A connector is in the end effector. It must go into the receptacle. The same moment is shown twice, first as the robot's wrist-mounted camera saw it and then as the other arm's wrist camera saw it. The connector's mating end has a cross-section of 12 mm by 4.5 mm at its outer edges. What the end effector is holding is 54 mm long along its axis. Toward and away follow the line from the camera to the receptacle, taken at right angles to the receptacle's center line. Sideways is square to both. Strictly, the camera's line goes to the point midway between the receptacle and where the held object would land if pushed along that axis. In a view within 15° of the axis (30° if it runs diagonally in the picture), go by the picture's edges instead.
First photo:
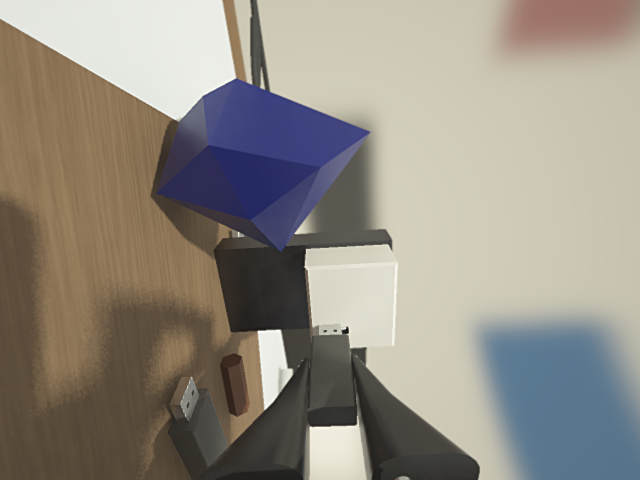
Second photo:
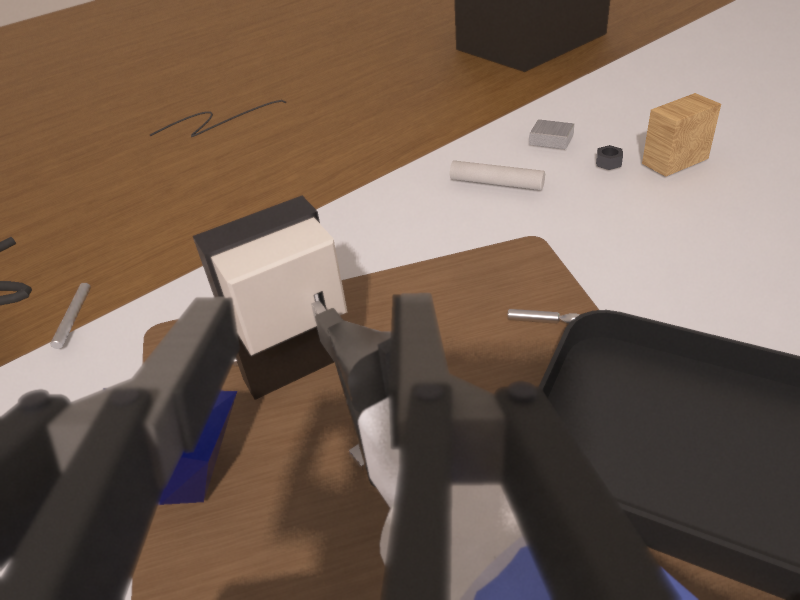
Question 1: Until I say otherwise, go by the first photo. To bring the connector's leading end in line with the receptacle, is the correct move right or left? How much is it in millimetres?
Right, 3.8 mm
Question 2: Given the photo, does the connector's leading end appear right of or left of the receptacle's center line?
Left
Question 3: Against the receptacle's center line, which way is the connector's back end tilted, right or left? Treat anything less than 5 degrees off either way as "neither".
neither
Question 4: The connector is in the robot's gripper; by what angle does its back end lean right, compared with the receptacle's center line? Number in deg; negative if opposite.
-1
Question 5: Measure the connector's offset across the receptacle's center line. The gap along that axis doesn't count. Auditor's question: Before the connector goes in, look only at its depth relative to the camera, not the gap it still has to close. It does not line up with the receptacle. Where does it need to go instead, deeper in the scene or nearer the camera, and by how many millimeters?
Deeper in the scene, 2.7 mm
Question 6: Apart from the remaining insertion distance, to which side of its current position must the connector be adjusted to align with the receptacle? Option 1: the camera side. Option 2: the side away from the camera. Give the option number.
2
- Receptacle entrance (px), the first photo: (337, 330)
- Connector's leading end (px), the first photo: (330, 327)
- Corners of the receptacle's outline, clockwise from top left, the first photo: (325, 327), (348, 326), (348, 334), (326, 335)
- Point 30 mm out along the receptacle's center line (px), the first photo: (341, 373)
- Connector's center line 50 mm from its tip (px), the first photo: (332, 408)
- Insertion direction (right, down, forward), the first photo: [-0.01, -0.38, 0.93]
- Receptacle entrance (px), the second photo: (320, 302)
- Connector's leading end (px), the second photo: (316, 310)
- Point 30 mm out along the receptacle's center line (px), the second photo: (347, 336)
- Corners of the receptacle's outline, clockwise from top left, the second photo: (313, 294), (322, 290), (326, 309), (317, 313)
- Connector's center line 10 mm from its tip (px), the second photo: (325, 322)
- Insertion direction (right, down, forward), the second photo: [-0.50, -0.52, 0.69]
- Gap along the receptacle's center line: 0.3 mm
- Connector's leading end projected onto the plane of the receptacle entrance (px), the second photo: (316, 310)
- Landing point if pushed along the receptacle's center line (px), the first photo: (330, 327)
